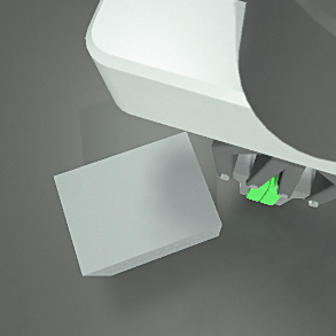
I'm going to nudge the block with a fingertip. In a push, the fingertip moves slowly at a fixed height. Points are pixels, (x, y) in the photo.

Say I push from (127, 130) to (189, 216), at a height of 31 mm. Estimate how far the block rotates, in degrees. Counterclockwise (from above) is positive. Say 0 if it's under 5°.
-48
